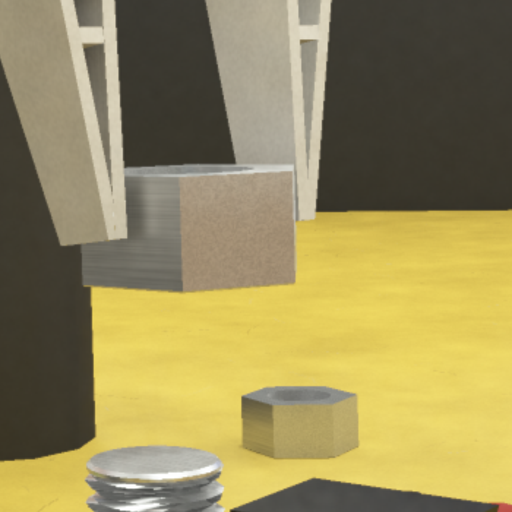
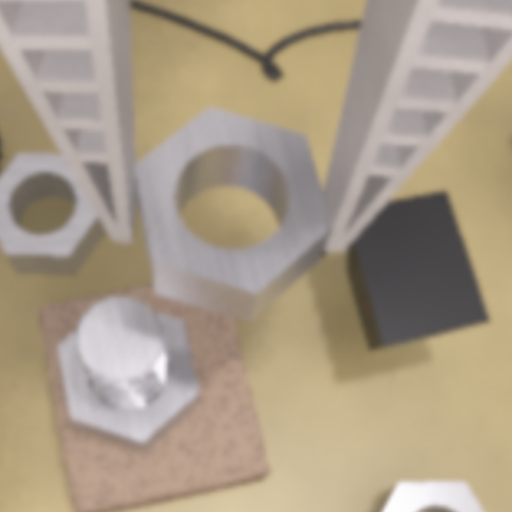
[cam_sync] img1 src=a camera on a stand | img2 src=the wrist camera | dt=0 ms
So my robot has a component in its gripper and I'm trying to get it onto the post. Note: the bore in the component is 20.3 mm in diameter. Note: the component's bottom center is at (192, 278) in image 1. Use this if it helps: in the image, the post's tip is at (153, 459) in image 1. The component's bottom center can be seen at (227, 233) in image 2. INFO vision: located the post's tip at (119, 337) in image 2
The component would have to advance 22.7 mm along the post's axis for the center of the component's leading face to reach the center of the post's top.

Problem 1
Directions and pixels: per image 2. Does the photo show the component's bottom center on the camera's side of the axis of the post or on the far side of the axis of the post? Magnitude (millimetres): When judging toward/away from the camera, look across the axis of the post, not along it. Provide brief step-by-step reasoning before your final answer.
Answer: Image 2: bottom at (227, 233), post at (119, 337)
Image 1: bottom at (192, 278), post at (153, 459)
Let g be the gap along the axis, d the offset away from image 2's camera, and s the offset to the right in image 2
s ≈ 22.8 mm
In image 2 it looks 14.0 mm out along the axis: 0.28 g + 0.94 d - 0.21 s = 14.0
In image 1 it looks 27.7 mm out along the axis: 0.98 g + 0.16 d + 0.15 s = 27.7
Solving: g = 22.6 mm, d = 13.3 mm
Final answer: far side, 13.3 mm
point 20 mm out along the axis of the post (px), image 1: (149, 319)
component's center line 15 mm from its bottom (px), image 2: (231, 200)
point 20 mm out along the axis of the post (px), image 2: (111, 308)
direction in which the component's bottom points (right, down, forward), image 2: [-0.07, 0.34, 0.94]
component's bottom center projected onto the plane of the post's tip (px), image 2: (222, 273)
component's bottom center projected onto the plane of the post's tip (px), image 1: (196, 422)
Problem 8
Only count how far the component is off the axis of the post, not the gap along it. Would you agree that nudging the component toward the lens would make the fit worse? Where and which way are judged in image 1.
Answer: No
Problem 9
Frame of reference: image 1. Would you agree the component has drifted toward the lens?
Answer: No
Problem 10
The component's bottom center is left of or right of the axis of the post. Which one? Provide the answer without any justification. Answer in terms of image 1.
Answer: right
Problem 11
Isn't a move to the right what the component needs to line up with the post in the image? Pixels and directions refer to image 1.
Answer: No
